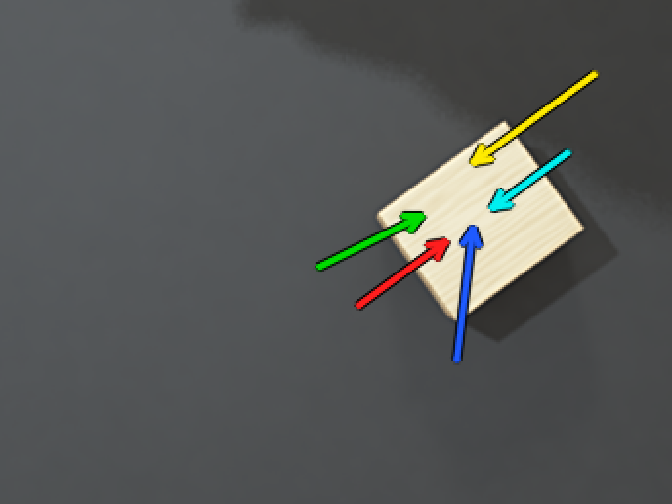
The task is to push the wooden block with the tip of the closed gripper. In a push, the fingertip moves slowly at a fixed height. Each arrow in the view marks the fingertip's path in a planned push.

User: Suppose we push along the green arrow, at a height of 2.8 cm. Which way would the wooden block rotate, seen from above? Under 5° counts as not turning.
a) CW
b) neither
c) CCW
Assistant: a
